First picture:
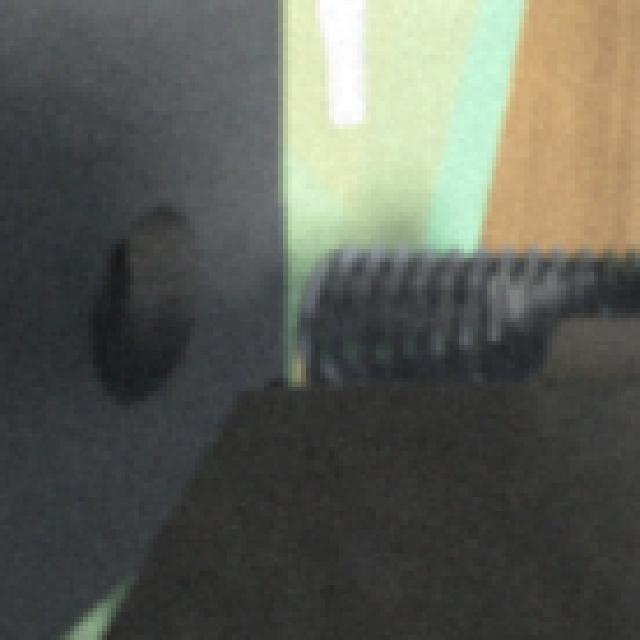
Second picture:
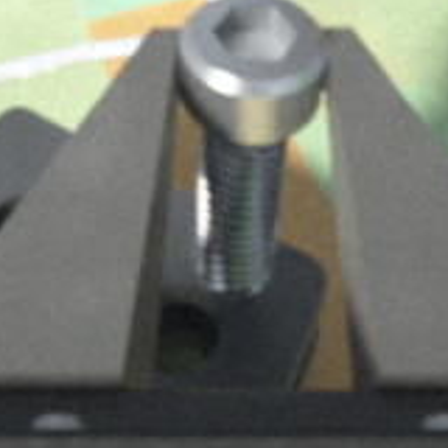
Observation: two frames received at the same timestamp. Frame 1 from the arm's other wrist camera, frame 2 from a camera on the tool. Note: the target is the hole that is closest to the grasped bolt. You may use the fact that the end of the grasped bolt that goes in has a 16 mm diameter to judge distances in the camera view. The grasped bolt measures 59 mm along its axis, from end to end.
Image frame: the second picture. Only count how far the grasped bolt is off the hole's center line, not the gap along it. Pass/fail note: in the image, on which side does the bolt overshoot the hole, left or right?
Right

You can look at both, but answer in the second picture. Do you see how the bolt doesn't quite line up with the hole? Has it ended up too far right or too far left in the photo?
It's ended up too far right.

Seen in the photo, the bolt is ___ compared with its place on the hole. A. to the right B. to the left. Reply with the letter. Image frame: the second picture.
A

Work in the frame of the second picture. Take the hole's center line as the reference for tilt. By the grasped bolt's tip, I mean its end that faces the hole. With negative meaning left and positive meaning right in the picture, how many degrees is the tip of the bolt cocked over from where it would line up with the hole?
-2°

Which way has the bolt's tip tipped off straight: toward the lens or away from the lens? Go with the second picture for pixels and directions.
Toward the lens, by 2°.

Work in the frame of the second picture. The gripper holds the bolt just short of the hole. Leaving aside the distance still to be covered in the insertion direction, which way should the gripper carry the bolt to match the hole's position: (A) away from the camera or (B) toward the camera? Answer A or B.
B

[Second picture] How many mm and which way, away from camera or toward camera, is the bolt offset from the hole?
6.3 mm away from the camera.
